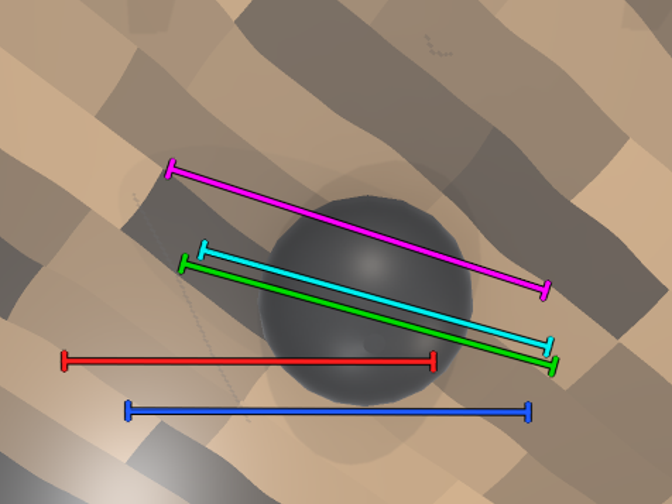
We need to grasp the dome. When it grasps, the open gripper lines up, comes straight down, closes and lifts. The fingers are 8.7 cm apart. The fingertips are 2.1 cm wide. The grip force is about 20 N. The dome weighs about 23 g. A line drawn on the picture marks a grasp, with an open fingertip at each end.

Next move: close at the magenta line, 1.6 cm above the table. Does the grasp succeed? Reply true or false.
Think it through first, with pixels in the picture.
Open fingertips: (170, 168) and (545, 290)
Way in: clear.
The fingers overlap it by 0.8 cm from their tips.
They meet a corner or a slope.
That's too steep for friction to hold.
Answer: false
